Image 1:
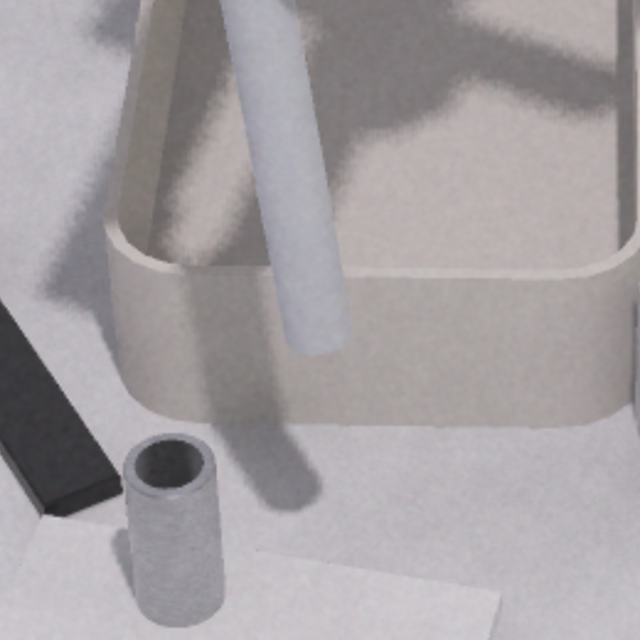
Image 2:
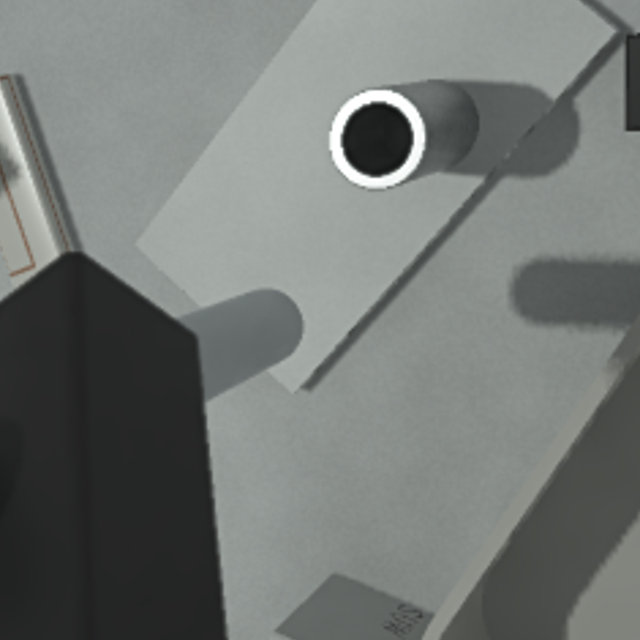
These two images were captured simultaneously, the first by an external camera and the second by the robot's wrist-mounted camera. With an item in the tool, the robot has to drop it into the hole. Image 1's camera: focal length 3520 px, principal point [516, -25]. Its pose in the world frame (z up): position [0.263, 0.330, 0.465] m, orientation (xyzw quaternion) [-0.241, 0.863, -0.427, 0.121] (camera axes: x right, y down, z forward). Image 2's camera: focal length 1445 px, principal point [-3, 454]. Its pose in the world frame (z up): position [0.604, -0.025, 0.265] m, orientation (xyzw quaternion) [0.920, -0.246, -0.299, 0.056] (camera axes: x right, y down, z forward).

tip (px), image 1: [318, 332]
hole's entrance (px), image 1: [169, 464]
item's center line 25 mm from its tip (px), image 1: [297, 214]
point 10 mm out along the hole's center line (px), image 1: [165, 421]
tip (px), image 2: [265, 326]
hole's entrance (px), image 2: [376, 139]
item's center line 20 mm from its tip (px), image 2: [226, 343]
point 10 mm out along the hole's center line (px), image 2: [356, 144]
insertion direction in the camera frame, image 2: [0.52, -0.25, 0.81]
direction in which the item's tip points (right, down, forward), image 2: [0.43, -0.20, 0.88]
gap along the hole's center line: 26.2 mm
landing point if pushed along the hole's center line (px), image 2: [324, 297]
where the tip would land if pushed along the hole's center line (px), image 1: [324, 445]
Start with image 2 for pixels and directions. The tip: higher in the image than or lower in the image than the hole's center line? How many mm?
20.8 mm lower
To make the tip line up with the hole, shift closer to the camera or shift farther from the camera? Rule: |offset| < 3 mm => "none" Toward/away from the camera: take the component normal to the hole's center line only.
closer
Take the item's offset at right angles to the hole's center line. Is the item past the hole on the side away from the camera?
Yes
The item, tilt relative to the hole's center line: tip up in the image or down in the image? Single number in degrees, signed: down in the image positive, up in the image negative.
1.4
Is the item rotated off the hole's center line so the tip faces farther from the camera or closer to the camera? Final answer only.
farther
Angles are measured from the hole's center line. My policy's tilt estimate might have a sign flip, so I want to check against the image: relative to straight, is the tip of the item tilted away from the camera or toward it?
The tip is tilted away from the camera.
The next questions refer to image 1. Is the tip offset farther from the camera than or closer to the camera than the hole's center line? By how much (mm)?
1.4 mm farther
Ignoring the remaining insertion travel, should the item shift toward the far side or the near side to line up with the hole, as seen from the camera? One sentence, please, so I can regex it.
It should shift toward the near side.
